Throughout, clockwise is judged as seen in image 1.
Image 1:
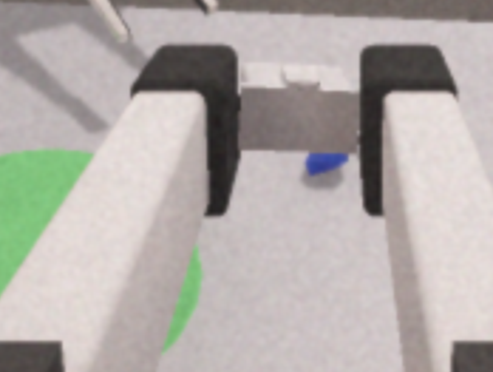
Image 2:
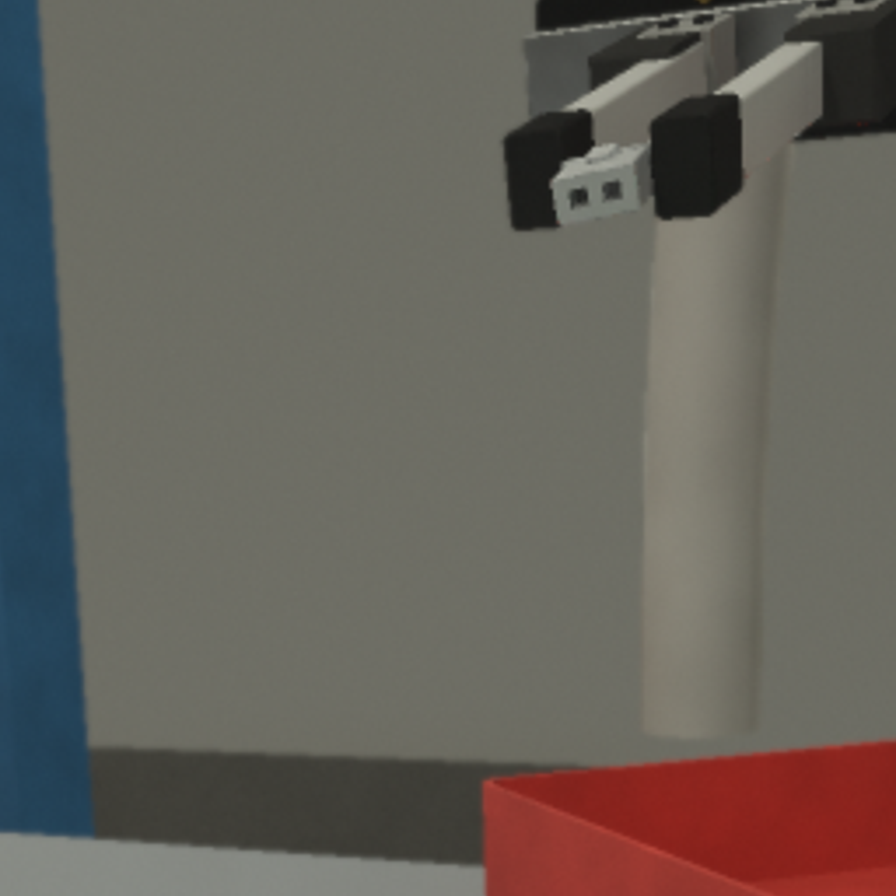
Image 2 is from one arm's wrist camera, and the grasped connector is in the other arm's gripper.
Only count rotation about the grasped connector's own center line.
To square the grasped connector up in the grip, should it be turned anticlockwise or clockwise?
Anticlockwise
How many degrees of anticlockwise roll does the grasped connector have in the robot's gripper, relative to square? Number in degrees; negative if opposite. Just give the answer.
-5
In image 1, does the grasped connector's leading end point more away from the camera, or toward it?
Away
